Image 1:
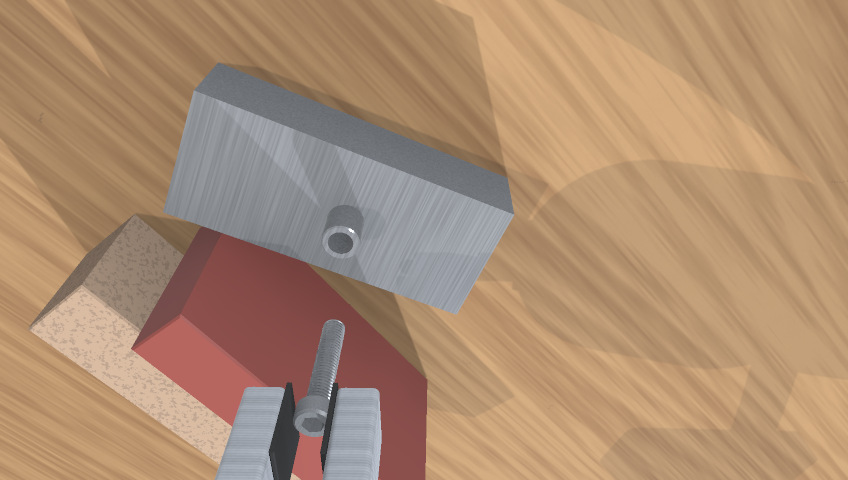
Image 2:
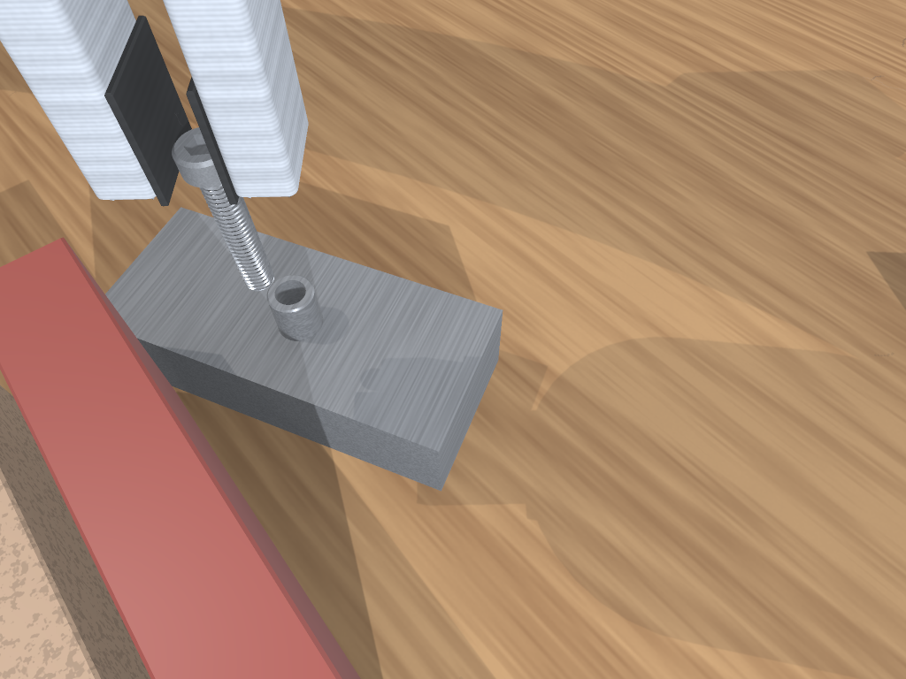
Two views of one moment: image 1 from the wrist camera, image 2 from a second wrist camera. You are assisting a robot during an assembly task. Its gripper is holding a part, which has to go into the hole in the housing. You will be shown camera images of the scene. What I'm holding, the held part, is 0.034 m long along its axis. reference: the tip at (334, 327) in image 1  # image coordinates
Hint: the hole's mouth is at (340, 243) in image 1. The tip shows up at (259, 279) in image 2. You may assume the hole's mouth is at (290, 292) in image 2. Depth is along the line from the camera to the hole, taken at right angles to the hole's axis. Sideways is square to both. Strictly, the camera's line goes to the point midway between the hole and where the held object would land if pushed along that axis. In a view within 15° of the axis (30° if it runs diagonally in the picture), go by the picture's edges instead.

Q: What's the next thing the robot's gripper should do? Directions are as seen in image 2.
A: Shift the part 5.0 mm right and 12.2 mm away from the camera. Then slide it straight in.
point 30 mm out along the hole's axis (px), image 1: (325, 309)
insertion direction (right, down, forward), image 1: [0.01, -0.53, 0.85]
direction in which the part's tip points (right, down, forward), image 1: [0.03, -0.55, 0.84]
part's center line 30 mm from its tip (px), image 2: (209, 162)
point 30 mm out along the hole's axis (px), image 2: (257, 198)
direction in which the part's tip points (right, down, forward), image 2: [0.02, 0.54, 0.84]
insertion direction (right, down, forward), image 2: [0.01, 0.55, 0.83]
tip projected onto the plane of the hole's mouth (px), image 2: (283, 339)
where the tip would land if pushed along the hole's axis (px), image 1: (343, 280)
